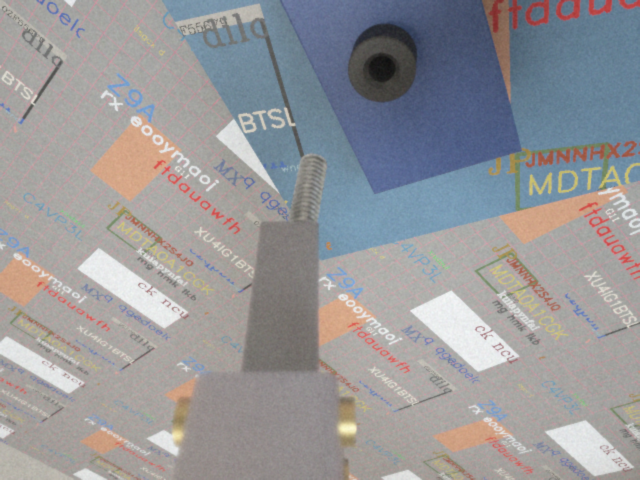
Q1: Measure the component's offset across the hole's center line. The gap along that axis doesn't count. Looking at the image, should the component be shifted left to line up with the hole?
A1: No
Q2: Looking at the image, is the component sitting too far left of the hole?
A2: Yes
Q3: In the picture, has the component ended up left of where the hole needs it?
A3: Yes
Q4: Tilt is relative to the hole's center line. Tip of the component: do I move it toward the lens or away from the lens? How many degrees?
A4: Away from the lens, 13.6°
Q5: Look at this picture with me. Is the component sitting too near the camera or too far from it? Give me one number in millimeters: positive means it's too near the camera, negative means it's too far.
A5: -9 mm
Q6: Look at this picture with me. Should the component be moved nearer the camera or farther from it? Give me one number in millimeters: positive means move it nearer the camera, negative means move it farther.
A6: +9 mm
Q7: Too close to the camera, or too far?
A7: Too far.
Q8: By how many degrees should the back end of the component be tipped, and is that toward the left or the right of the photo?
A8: 4.4°, toward the left.
